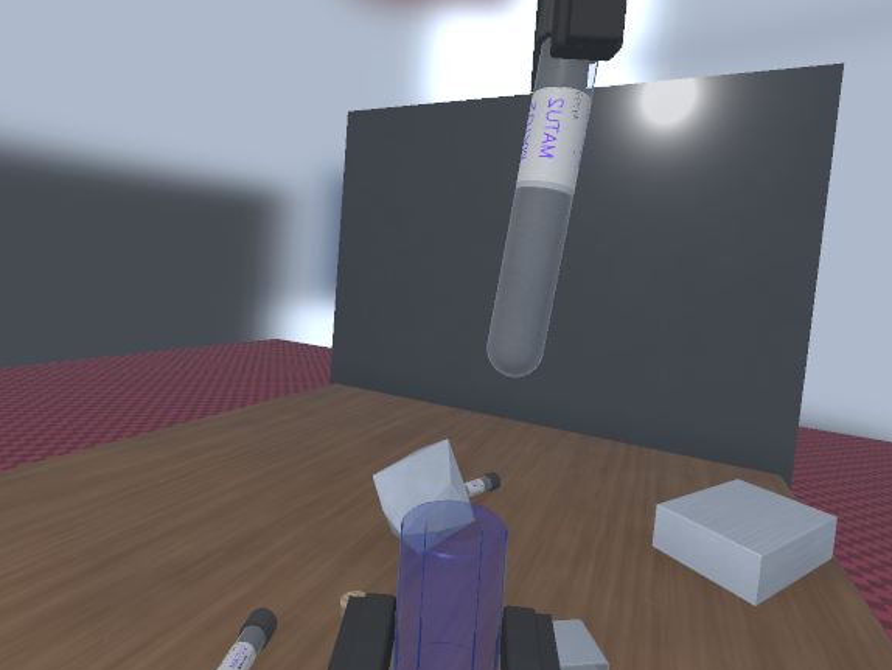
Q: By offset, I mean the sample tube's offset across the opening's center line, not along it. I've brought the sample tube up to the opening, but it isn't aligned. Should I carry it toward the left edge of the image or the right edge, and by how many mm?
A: The left edge, 10.1 mm

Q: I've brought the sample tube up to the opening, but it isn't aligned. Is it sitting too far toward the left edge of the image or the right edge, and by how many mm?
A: The right edge, 10.1 mm

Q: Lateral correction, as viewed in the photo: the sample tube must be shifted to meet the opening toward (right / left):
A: Left

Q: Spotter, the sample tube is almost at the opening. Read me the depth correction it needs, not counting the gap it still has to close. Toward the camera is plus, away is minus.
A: +2.9 mm

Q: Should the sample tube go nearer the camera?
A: Yes

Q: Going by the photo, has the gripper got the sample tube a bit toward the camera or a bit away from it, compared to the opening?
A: A bit away from the camera, 2.9 mm.

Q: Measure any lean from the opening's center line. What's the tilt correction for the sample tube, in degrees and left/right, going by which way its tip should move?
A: 6° right

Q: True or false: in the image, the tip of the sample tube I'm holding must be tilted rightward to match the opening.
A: True
